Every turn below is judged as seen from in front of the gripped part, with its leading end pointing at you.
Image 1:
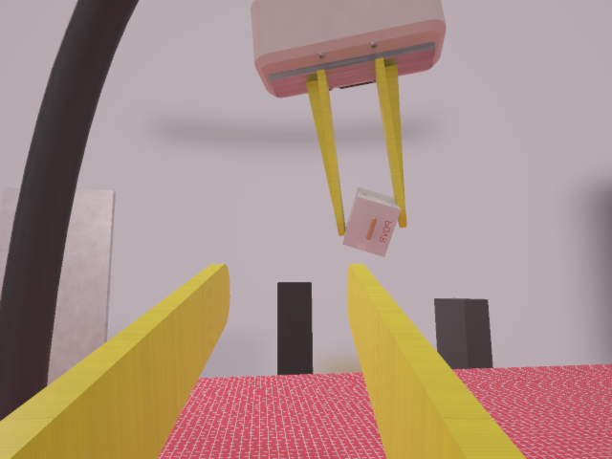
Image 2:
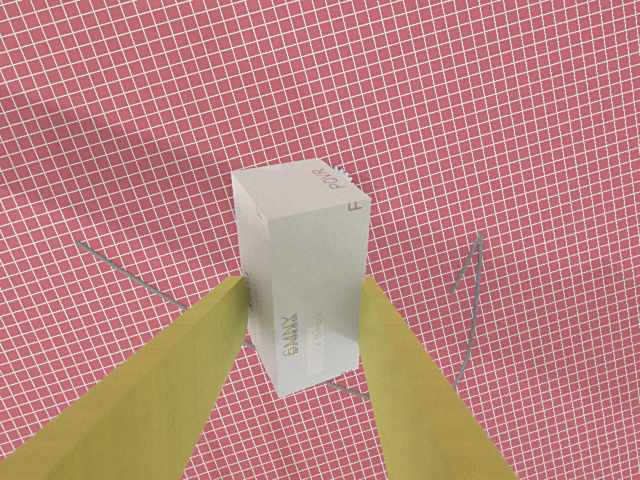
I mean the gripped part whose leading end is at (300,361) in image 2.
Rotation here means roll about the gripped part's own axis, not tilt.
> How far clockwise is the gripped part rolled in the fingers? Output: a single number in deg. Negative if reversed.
25
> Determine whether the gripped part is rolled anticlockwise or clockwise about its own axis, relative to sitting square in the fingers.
clockwise
